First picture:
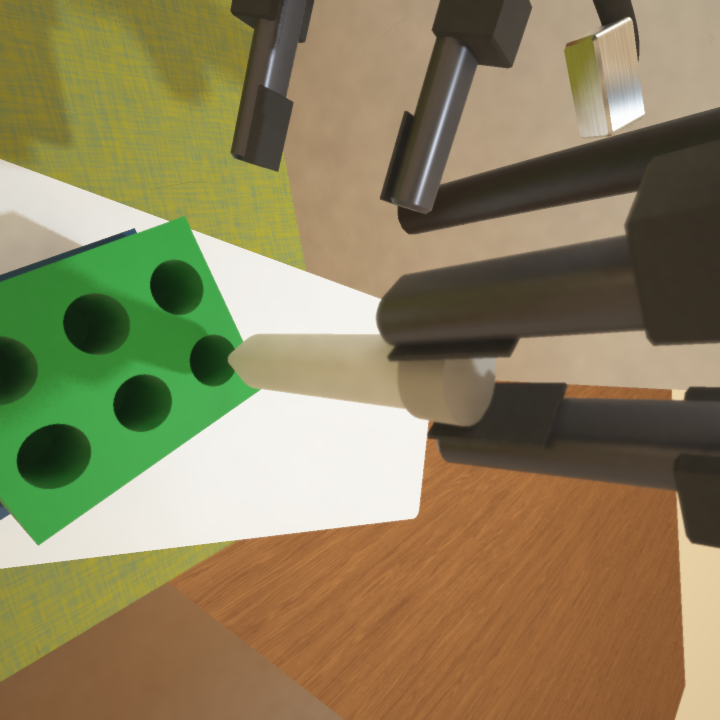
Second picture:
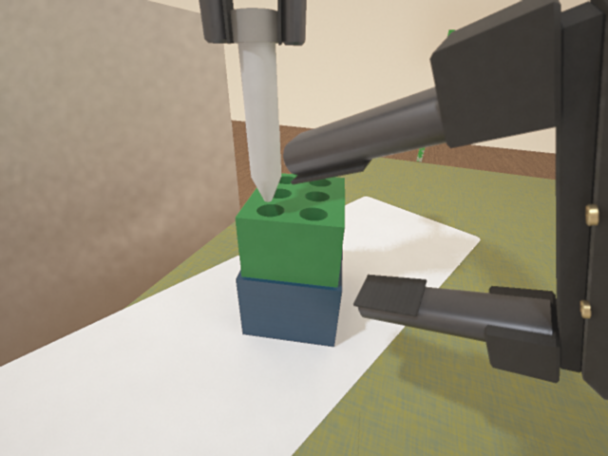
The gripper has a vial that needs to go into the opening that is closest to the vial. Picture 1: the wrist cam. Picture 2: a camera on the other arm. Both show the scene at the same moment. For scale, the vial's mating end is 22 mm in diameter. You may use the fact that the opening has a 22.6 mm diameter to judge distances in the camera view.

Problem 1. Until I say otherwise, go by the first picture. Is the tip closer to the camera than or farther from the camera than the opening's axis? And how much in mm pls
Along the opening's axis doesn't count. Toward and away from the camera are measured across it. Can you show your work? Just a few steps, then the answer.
The first picture: tip at (233, 359), opening at (214, 360)
The second picture: tip at (268, 200), opening at (270, 210)
Let g be the gap along the axis, d the offset away from the first picture's camera, and s the offset downward in the first picture
s ≈ -0.8 mm
In the first picture it looks 7.8 mm out along the axis: 0.48 g + 0.88 d = 7.8
In the second picture it looks 7.7 mm out along the axis: 0.89 g - 0.32 d + 0.32 s = 7.7
Solving: g = 10.1 mm, d = 3.3 mm
=> Farther, 3.3 mm
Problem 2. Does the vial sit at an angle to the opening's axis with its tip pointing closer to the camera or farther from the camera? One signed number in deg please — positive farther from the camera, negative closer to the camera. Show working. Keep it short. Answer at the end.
Tip at (233, 359)
50 mm back along its center line: (310, 364)
If it were straight, that would be at (308, 361)
The difference has a component of 2.3 px farther from the camera
At about 2.2 px/mm, that's 2.3 / 2.2 = 1.0 mm
Its back end leans asin(1.0 / 50) = 1° that way, so its tip points closer to the camera
=> -1
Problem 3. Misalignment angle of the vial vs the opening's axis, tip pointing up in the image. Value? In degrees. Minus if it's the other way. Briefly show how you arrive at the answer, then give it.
Tip at (233, 359)
50 mm back along its center line: (310, 364)
If it were straight, that would be at (308, 361)
The difference has a component of 3.2 px down in the image
At about 2.83 px/mm, that's 3.2 / 2.83 = 1.1 mm
Its back end leans asin(1.1 / 50) = 1° that way, so its tip points up in the image
=> 1
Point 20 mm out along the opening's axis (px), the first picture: (239, 361)
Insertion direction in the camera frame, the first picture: [-0.71, -0.02, 0.70]
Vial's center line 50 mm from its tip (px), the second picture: (263, 132)
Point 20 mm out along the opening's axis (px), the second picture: (269, 186)
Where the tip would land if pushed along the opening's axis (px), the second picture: (268, 212)
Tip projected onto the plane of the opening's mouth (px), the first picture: (221, 358)
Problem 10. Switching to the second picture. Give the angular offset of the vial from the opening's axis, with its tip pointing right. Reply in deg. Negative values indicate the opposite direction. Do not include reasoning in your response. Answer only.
2
